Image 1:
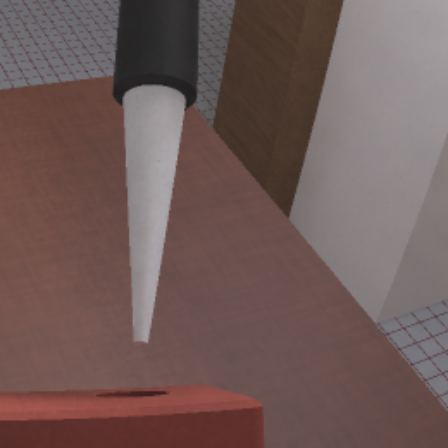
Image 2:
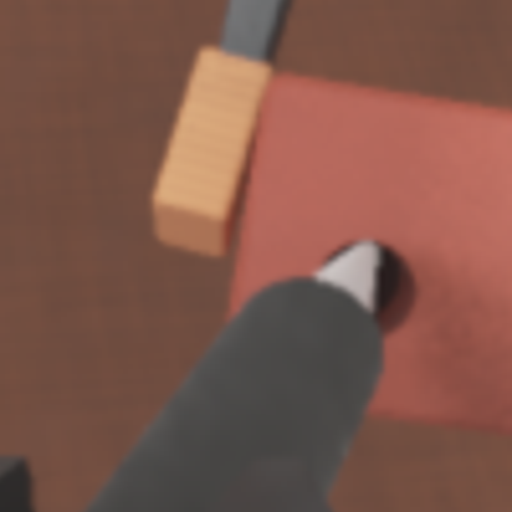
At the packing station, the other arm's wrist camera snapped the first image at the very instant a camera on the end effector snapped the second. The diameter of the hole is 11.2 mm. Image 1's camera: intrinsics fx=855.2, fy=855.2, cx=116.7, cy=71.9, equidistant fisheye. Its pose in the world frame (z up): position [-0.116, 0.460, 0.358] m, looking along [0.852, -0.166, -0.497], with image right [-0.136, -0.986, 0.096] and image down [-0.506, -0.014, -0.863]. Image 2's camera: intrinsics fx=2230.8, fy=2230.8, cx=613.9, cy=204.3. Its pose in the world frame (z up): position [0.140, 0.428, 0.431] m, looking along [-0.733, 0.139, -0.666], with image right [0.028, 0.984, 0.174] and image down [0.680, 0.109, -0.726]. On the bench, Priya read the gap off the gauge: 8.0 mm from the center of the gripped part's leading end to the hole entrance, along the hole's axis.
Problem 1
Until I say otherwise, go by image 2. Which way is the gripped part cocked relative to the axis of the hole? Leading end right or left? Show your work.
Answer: Leading end at (366, 251)
50 mm back along its center line: (289, 379)
If it were straight, that would be at (383, 269)
The difference has a component of 93.8 px left
At about 11.82 px/mm, that's 93.8 / 11.82 = 7.9 mm
Its back end leans asin(7.9 / 50) = 9° that way, so its leading end points right
Answer: Right

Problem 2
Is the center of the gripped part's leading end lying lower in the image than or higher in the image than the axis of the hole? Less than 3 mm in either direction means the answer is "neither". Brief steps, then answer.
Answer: Leading end at (366, 251), hole at (366, 290)
Gap along the axis ≈ 8.0 mm
Pushed straight in, it lands at (364, 249)
Its miss has a component of 41.6 px up in the image
Scale that way ≈ 9.02 px/mm
Offset = 41.6 / 9.02 = 4.6 mm
Answer: Higher

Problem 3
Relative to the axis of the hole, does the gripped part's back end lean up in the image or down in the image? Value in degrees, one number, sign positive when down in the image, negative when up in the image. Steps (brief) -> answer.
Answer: Leading end at (366, 251)
50 mm back along its center line: (289, 379)
If it were straight, that would be at (383, 269)
The difference has a component of 110.8 px down in the image
At about 11.73 px/mm, that's 110.8 / 11.73 = 9.4 mm
Its back end leans asin(9.4 / 50) = 11° that way, so its leading end points up in the image
Answer: 11
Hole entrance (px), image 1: (132, 394)
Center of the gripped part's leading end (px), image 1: (140, 342)
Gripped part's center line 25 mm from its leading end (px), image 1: (149, 187)
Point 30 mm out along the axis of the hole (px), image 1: (125, 201)
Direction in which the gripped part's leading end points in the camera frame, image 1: [-0.07, 0.86, -0.50]
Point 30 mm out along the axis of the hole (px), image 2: (374, 305)
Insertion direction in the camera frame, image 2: [-0.14, -0.01, 0.99]
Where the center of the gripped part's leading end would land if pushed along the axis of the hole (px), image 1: (142, 396)

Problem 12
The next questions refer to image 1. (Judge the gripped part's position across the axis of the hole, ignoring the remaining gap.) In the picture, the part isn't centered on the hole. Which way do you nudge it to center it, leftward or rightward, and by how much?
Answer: Leftward, 1.5 mm
